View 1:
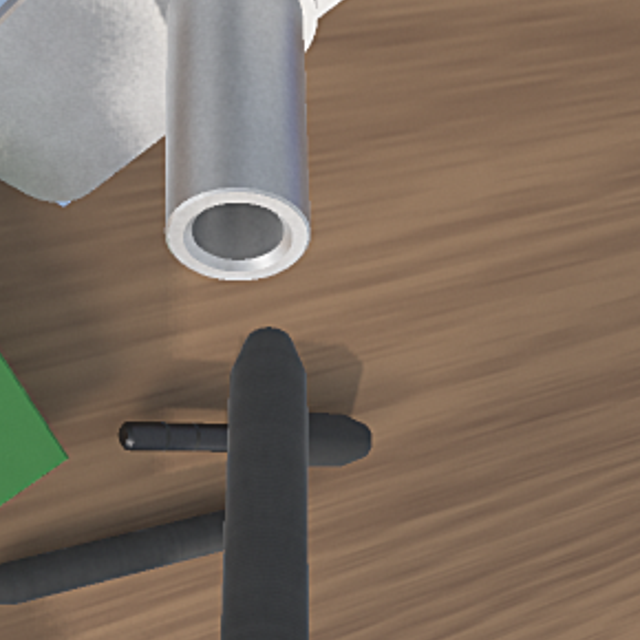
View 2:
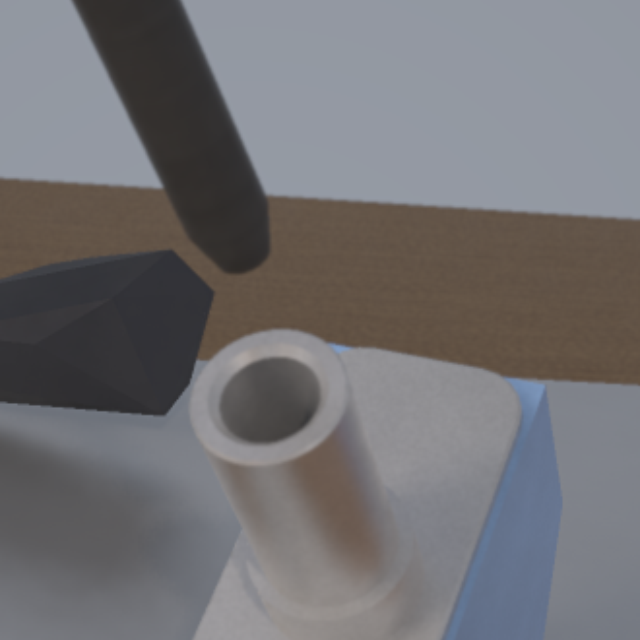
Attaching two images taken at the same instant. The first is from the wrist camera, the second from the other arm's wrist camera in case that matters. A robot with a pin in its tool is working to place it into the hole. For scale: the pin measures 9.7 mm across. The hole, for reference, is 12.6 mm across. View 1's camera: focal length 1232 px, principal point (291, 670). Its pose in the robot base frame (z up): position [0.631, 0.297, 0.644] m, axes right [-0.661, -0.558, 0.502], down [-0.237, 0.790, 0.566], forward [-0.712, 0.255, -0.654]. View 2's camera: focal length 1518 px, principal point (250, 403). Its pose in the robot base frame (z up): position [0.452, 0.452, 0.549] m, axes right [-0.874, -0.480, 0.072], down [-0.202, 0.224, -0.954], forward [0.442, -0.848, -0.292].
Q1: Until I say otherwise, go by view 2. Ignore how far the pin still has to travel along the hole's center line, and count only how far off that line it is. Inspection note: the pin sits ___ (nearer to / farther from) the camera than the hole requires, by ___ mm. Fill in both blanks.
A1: Farther from, 4.5 mm
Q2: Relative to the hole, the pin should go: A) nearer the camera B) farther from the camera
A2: A
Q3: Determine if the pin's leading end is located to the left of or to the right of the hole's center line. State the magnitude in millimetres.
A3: 3.4 mm right
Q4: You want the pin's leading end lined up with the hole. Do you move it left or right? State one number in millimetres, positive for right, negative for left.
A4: -3.4
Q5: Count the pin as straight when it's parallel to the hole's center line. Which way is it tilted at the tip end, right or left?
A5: right
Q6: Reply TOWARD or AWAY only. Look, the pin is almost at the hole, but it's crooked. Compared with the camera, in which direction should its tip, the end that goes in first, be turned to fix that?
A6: AWAY
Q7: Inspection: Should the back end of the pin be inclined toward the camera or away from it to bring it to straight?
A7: The back end should be inclined 13° toward the camera.
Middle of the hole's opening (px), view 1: (238, 238)
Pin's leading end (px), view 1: (268, 345)
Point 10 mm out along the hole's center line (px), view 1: (238, 302)
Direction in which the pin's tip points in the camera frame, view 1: [0.00, -0.86, 0.51]
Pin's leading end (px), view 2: (244, 256)
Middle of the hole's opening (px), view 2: (267, 393)
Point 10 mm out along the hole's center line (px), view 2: (247, 344)
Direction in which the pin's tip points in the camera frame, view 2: [0.34, 0.69, 0.64]
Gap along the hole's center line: 19.1 mm
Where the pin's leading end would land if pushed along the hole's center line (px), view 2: (282, 356)
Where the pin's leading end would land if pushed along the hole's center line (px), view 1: (266, 218)
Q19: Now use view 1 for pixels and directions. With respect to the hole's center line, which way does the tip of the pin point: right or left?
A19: Right
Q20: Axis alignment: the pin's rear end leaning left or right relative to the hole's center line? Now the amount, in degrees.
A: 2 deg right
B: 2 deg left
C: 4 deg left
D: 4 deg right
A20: B
